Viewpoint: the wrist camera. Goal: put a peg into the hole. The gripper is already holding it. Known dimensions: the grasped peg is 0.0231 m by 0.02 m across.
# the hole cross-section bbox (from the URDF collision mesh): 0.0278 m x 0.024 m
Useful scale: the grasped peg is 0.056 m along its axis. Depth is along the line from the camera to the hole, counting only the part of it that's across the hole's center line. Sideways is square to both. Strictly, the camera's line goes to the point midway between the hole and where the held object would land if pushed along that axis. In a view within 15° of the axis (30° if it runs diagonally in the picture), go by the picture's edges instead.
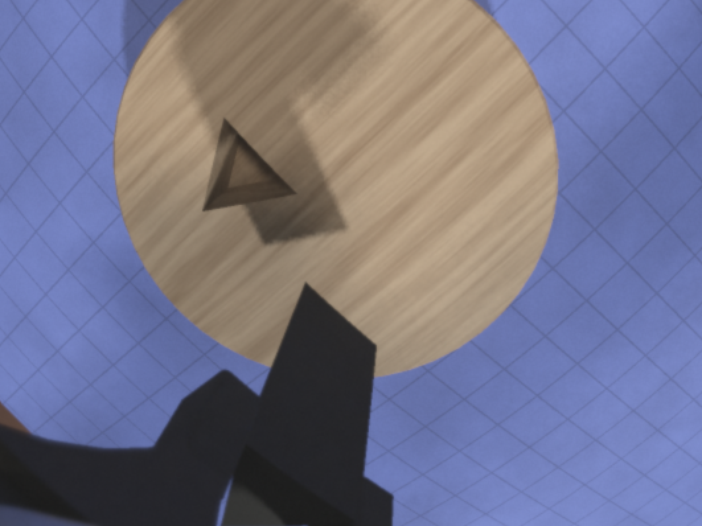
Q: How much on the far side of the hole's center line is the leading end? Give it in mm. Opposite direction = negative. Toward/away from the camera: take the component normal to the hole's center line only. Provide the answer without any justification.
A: 15
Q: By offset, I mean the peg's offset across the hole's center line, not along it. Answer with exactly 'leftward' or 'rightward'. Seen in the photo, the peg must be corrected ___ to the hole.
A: leftward
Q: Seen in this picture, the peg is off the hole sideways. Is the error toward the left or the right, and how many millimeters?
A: Toward the right, 37 mm
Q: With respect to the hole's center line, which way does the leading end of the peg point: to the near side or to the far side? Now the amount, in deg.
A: 0°
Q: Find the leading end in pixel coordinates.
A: (321, 330)
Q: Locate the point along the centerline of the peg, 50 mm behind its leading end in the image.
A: (280, 475)
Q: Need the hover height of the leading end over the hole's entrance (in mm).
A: 24 mm
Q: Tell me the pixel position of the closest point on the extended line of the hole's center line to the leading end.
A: (210, 202)
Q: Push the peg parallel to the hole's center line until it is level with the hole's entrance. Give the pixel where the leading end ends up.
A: (334, 286)
